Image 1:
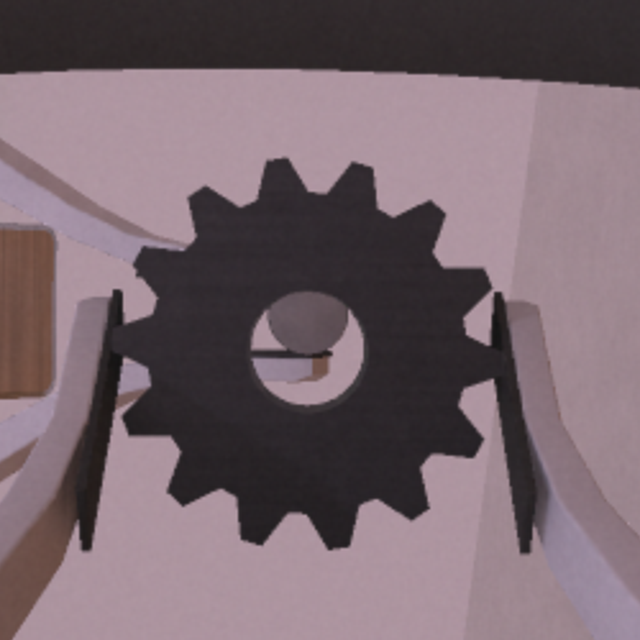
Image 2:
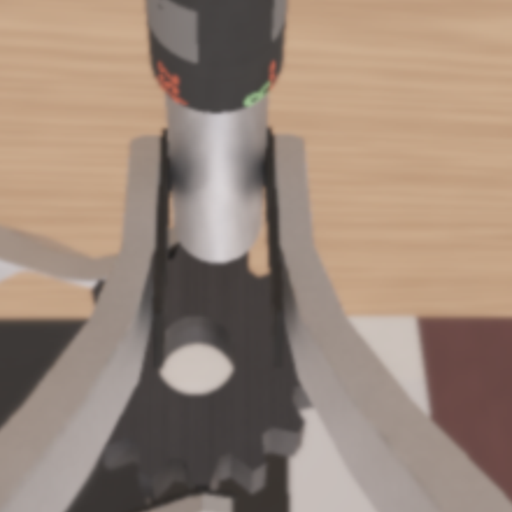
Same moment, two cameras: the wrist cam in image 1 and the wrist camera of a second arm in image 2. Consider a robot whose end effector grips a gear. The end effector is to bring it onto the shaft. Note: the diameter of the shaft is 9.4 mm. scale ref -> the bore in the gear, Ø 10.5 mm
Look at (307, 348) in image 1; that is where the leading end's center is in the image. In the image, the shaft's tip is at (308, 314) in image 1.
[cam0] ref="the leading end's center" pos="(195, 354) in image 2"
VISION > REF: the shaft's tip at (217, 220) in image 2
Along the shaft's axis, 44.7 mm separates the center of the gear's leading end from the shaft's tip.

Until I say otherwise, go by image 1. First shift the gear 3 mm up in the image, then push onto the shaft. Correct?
Yes. It's already straight, so go ahead.
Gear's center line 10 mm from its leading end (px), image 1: (307, 351)
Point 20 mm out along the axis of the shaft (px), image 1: (308, 315)
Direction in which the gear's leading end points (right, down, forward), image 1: [-0.01, 0.09, 1.00]
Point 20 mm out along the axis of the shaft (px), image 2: (218, 287)
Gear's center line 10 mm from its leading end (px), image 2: (197, 377)
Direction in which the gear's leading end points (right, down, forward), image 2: [0.01, -0.54, -0.84]
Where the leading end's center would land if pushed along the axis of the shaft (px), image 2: (189, 220)
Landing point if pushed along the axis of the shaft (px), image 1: (307, 339)
